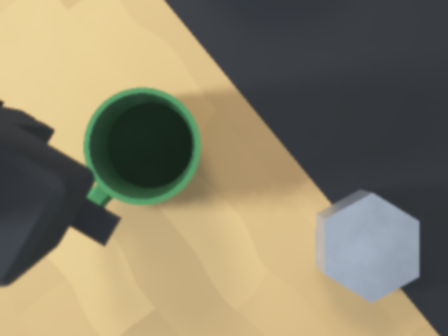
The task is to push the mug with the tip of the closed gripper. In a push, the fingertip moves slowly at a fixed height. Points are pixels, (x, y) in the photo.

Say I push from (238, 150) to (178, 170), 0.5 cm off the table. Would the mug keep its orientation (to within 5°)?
No.
